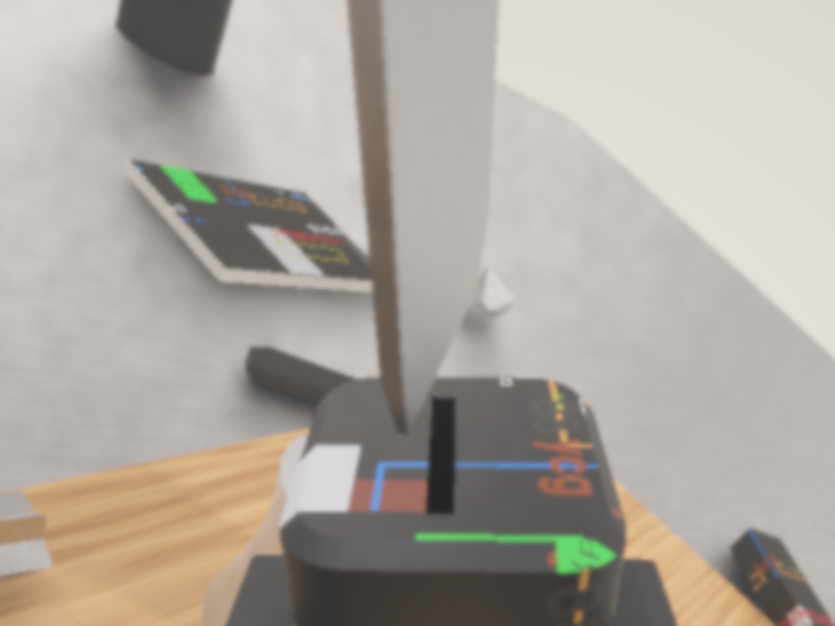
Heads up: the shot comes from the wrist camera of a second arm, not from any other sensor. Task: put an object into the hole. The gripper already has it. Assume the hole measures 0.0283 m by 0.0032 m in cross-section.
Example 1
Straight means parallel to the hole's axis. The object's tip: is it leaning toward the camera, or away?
away
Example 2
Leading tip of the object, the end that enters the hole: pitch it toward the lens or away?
Toward the lens
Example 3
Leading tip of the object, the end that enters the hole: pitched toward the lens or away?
Away
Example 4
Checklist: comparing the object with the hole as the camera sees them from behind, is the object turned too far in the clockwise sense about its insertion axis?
Yes
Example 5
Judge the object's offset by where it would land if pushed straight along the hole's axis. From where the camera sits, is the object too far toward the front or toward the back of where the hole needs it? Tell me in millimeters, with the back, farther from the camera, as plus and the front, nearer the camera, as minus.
-5.2 mm
